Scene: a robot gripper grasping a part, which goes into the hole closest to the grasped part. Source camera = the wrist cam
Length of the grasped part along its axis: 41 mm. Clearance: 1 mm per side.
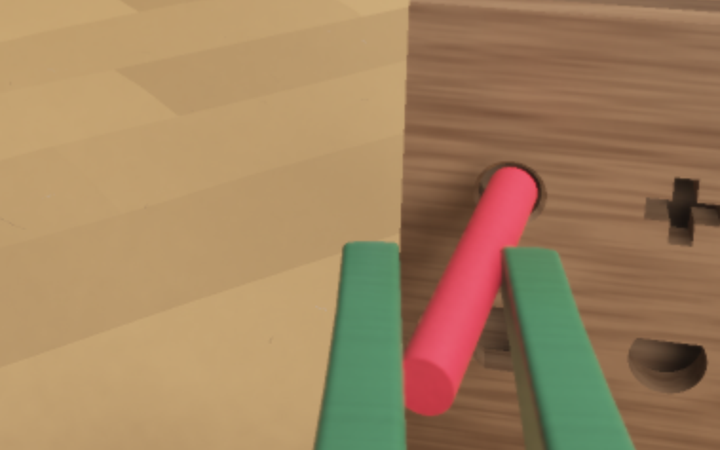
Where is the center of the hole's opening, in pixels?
(509,194)
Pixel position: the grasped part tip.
(512,189)
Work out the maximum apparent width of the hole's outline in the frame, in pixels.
63 px
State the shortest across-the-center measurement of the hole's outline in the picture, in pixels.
55 px
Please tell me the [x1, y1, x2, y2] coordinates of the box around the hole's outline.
[478, 166, 541, 222]
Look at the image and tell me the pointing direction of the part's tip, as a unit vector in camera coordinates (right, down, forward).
[0.36, -0.25, 0.90]
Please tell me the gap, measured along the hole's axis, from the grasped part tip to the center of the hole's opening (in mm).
6.3 mm
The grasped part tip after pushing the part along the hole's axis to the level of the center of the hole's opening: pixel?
(514,166)
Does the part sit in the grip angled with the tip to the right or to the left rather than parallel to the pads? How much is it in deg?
Right, 17.4°
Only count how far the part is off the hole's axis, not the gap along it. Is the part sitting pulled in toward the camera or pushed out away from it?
Pulled in toward the camera, 3.9 mm.
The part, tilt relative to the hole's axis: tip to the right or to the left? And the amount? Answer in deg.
Right, 9.9°
